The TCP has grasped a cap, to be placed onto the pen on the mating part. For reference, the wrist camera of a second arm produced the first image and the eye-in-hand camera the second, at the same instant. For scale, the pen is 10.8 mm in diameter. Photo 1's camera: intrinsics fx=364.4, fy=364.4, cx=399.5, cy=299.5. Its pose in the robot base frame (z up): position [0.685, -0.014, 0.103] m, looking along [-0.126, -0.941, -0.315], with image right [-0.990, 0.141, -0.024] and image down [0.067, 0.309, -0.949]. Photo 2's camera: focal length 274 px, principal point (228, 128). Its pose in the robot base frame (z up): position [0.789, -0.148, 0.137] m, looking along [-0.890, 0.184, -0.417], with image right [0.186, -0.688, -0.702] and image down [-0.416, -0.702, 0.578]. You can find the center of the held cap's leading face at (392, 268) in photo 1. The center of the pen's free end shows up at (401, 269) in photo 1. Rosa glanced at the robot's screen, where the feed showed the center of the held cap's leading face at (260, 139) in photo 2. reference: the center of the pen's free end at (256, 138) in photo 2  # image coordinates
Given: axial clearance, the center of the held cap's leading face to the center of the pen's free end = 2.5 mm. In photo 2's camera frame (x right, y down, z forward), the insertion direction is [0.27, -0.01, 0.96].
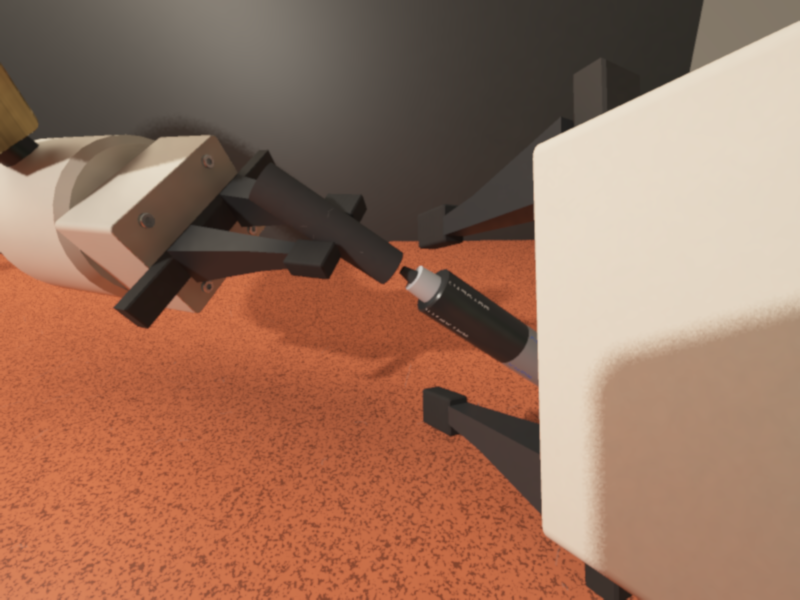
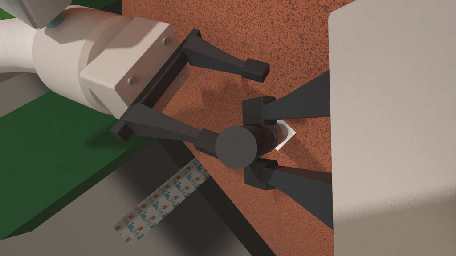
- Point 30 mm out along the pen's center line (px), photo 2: (243, 142)
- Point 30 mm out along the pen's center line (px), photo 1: (327, 219)
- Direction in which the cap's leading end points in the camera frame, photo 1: [0.81, 0.51, 0.29]
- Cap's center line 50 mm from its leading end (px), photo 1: (261, 181)
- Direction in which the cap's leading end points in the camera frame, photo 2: [0.27, -0.01, 0.96]
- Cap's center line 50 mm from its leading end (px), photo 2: (236, 147)
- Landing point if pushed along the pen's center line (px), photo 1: (398, 272)
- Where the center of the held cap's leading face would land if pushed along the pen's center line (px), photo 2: (261, 138)
